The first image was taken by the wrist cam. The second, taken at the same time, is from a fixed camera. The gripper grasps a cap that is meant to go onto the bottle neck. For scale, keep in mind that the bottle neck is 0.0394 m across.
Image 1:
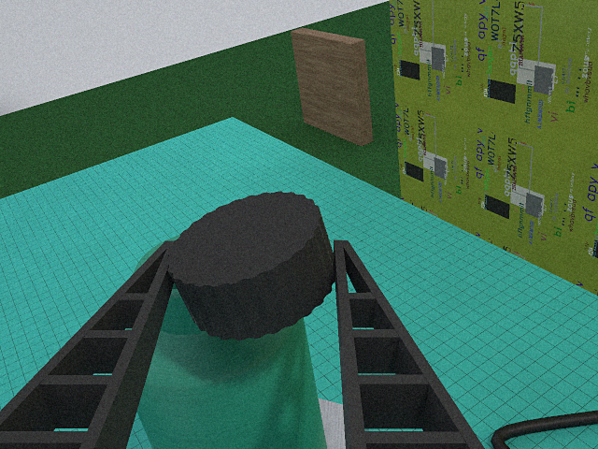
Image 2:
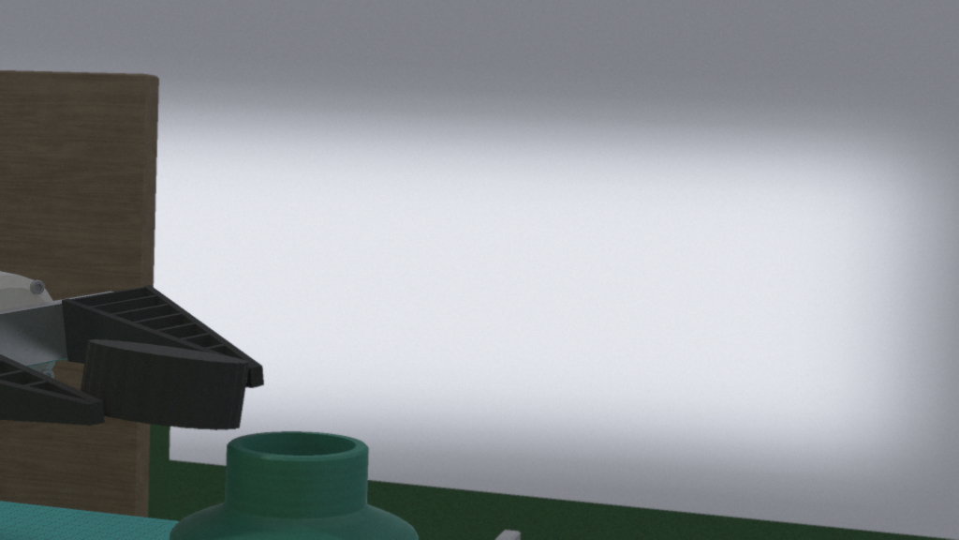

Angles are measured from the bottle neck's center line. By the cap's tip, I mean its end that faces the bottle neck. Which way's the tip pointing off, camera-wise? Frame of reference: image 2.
Toward the camera.
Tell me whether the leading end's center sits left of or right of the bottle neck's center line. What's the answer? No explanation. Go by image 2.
Left
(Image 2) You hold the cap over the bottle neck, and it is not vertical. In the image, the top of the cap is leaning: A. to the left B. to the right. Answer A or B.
B
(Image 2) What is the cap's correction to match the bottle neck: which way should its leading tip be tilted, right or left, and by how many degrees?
Right, 7 degrees
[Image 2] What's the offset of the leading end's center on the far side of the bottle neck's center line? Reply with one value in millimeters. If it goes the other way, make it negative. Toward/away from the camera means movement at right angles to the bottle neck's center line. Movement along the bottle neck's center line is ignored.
8.1
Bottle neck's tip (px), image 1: (190, 259)
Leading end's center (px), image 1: (263, 285)
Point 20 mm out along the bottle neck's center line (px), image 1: (175, 209)
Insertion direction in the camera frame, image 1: [0.14, 0.85, 0.51]
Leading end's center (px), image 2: (159, 416)
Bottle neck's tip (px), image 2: (298, 443)
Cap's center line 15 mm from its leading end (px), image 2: (167, 363)
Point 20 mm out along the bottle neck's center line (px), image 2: (300, 372)
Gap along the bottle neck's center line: 5.7 mm
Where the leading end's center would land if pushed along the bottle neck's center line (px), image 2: (159, 436)
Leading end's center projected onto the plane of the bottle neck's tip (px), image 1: (266, 300)
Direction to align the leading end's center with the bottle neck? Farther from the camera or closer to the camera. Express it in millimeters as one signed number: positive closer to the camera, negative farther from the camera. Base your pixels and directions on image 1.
-33.6
